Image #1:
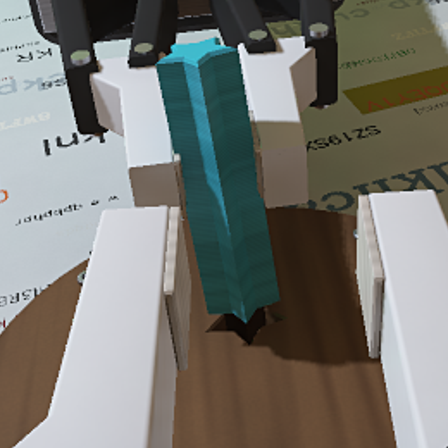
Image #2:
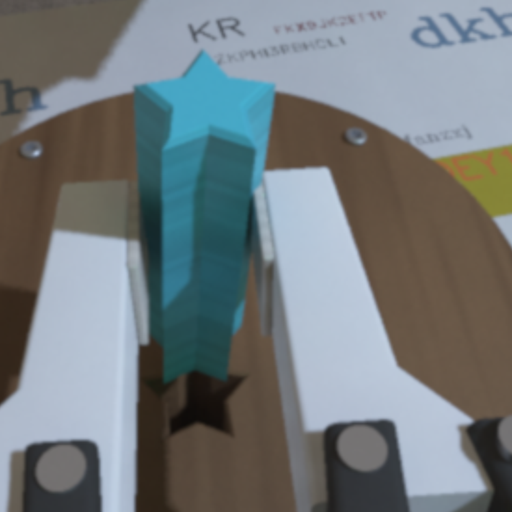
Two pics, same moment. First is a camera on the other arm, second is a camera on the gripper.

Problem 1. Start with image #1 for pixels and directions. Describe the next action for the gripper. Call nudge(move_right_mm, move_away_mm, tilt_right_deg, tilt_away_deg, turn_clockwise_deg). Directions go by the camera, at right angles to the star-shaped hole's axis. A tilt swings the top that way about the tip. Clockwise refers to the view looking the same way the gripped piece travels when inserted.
nudge(-0.1, 4.4, 2, -6, 0)
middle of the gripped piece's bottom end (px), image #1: [243, 303]
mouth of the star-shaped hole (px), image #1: [245, 315]
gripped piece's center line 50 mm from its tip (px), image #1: [205, 101]
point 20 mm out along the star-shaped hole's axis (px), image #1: [235, 249]
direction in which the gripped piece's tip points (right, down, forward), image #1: [0.14, 0.90, 0.41]
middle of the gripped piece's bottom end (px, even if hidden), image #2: [193, 344]
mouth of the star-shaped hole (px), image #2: [195, 392]
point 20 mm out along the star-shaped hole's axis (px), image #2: [193, 326]
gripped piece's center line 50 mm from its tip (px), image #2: [203, 159]
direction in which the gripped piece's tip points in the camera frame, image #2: [-0.03, 0.67, 0.74]
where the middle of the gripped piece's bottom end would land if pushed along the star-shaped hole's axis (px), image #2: [194, 369]
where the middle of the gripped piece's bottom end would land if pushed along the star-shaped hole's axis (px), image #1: [247, 328]
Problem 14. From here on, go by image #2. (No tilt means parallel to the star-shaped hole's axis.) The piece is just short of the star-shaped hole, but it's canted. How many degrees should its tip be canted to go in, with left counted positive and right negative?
-2°
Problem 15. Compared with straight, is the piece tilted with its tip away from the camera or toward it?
It's tilted with its tip away from the camera.
